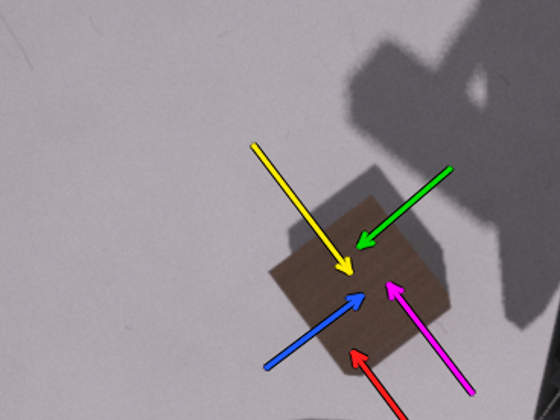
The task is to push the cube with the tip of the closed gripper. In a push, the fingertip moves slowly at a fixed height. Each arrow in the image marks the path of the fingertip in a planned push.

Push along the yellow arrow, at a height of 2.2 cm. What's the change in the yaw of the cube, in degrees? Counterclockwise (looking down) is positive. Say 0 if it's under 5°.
0
